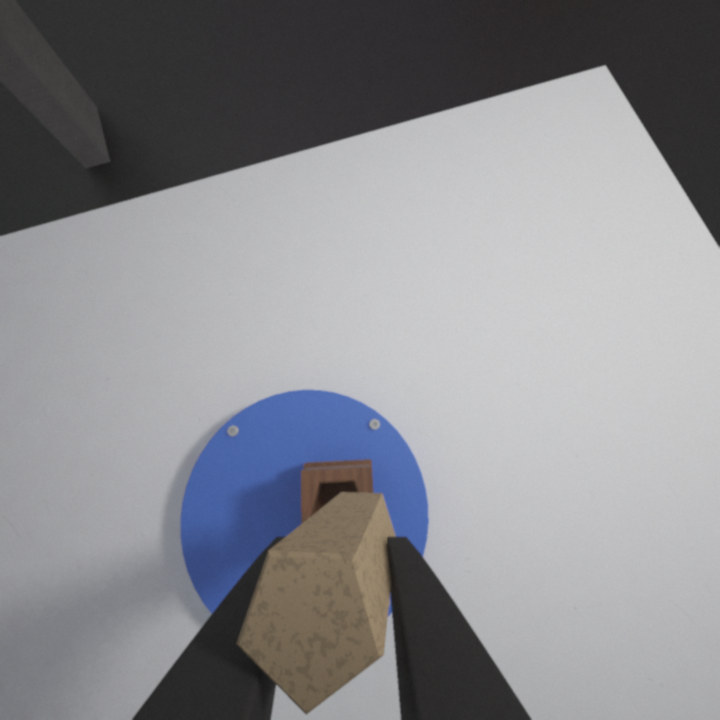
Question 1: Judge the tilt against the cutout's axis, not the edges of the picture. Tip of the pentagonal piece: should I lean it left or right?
Left.
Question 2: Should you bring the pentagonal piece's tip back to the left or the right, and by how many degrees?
The left, 8°
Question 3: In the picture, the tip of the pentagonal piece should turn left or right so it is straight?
left
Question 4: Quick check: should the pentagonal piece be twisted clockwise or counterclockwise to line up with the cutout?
counterclockwise
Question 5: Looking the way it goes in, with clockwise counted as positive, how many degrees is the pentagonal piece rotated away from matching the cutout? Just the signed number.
+3
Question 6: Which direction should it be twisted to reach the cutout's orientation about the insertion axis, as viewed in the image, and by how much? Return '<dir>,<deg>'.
counterclockwise,3
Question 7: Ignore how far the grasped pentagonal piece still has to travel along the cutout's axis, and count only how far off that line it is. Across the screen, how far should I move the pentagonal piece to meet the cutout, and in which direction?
12 mm to the left
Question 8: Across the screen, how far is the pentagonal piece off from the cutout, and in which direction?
12 mm to the right
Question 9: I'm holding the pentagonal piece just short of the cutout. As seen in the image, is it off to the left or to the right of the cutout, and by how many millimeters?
To the right, 12 mm
